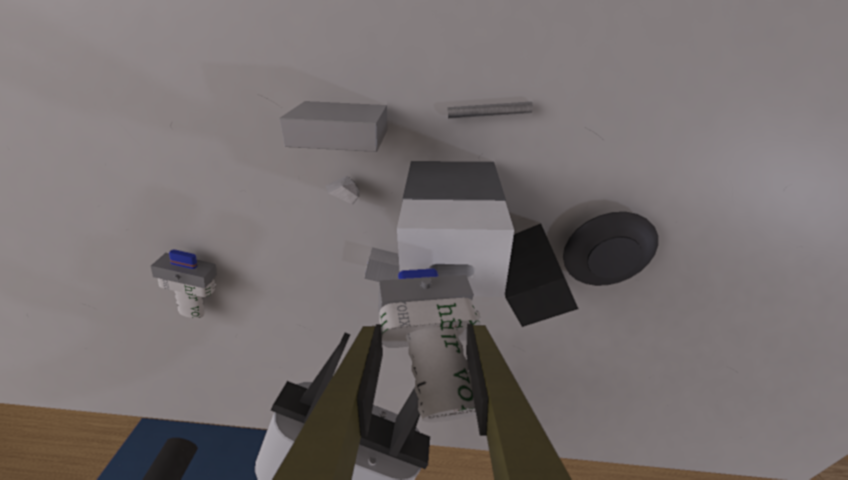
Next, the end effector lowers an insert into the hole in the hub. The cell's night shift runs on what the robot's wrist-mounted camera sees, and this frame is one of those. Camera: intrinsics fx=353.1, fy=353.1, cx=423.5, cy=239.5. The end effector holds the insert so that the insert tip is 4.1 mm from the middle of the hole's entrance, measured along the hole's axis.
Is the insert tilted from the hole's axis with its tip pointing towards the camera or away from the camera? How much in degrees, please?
7 degrees towards
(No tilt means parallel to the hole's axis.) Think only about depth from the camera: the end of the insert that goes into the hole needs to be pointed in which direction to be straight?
Away from the camera
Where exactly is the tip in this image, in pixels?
(417, 272)
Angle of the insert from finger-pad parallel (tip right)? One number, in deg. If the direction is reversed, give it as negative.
-11
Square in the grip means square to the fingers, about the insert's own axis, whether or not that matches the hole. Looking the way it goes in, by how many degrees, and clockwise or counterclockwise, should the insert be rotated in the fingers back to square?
It should be rotated 7° counterclockwise back to square.
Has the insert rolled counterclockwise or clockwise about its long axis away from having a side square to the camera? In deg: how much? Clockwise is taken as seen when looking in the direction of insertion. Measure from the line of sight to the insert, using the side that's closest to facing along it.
15 degrees clockwise
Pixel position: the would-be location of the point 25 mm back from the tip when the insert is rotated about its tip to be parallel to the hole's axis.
(413, 308)
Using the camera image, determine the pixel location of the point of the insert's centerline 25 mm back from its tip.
(427, 312)
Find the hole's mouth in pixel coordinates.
(452, 271)
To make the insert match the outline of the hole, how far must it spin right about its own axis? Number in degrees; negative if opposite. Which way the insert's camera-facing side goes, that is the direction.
-6
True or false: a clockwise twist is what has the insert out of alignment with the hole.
True
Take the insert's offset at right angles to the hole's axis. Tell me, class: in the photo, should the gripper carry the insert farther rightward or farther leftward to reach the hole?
It should carry it farther rightward.
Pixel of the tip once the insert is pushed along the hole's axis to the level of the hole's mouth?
(418, 267)
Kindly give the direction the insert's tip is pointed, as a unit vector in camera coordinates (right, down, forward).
[-0.19, -0.64, 0.74]
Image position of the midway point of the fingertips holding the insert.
(424, 338)
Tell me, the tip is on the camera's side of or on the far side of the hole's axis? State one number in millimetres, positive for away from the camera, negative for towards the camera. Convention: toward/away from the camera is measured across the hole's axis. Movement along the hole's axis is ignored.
-1
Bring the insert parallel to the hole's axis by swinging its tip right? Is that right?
Yes
